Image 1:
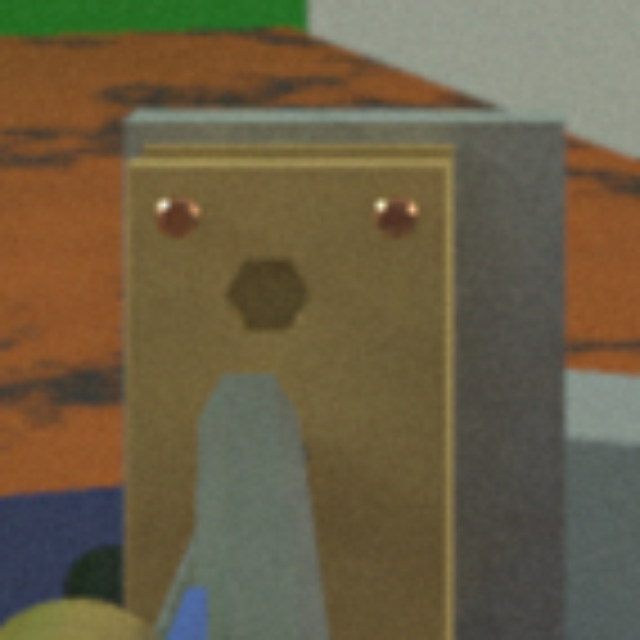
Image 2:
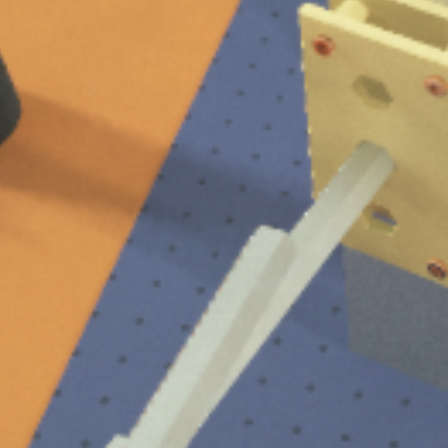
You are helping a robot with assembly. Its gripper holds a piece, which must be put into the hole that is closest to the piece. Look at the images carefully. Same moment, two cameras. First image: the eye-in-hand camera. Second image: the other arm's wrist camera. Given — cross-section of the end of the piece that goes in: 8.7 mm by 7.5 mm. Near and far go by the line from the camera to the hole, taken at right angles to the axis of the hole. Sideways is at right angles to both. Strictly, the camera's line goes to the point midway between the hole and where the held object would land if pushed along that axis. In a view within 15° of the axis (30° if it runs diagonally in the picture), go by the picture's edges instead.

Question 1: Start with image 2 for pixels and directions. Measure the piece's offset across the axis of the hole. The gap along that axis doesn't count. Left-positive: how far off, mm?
-2.9 mm

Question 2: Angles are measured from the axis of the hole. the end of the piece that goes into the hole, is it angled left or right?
left

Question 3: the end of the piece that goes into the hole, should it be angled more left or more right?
right
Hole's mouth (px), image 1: (267, 296)
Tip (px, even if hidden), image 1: (248, 414)
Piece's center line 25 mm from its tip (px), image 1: (253, 504)
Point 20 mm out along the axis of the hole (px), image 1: (245, 343)
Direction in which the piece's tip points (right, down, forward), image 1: [-0.13, 0.00, 0.99]
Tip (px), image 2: (276, 241)
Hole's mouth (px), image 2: (372, 94)
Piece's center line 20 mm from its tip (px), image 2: (219, 337)
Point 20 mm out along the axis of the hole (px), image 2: (312, 167)
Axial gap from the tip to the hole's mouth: 34.4 mm
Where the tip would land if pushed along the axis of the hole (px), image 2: (381, 108)
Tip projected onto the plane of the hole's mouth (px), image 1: (285, 323)
